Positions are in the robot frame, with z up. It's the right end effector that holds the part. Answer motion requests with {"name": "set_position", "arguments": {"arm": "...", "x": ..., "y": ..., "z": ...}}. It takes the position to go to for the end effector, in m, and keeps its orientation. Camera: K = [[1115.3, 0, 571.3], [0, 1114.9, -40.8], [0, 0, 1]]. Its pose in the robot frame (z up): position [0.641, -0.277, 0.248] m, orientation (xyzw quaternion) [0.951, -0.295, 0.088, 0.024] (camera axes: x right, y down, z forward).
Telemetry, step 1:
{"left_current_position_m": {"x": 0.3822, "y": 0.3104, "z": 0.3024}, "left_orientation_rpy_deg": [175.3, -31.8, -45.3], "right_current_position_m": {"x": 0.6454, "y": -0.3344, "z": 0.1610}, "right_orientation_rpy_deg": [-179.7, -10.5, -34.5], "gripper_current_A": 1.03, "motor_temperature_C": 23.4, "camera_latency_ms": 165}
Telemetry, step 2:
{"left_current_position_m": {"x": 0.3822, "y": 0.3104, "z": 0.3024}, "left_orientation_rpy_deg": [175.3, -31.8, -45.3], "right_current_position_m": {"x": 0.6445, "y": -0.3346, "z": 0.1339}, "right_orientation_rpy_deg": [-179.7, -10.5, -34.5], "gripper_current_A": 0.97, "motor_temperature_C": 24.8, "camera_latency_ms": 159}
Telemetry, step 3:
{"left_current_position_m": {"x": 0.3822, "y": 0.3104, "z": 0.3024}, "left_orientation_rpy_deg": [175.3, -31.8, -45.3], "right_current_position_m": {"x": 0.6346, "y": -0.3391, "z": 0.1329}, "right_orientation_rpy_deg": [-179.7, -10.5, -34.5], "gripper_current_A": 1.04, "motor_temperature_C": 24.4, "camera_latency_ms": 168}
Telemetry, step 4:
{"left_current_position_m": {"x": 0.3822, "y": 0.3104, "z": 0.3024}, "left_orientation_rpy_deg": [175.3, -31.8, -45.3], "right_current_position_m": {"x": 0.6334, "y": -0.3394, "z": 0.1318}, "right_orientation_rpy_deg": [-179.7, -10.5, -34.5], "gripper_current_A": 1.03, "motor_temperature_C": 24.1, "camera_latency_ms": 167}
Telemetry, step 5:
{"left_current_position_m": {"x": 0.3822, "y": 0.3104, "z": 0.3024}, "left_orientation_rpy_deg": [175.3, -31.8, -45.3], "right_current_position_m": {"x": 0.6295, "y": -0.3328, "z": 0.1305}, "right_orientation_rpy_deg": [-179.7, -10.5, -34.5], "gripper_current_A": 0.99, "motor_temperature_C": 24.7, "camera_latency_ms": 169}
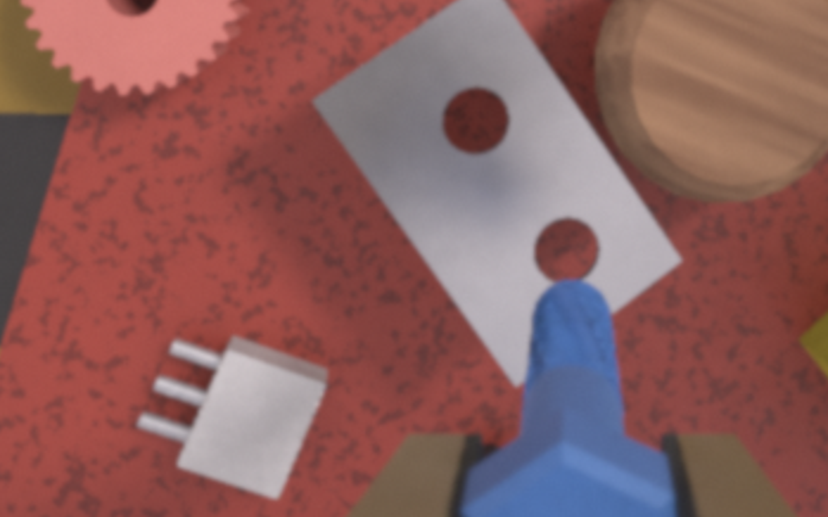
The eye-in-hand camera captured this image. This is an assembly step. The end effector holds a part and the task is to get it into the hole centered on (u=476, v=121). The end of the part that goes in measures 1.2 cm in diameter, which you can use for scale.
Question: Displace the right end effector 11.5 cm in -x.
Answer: {"name": "set_position", "arguments": {"arm": "right", "x": 0.5145, "y": -0.3328, "z": 0.1305}}
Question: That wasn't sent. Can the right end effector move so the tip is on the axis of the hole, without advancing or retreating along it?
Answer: {"name": "set_position", "arguments": {"arm": "right", "x": 0.6345, "y": -0.3075, "z": 0.1305}}
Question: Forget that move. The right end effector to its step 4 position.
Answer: {"name": "set_position", "arguments": {"arm": "right", "x": 0.6334, "y": -0.3394, "z": 0.1318}}
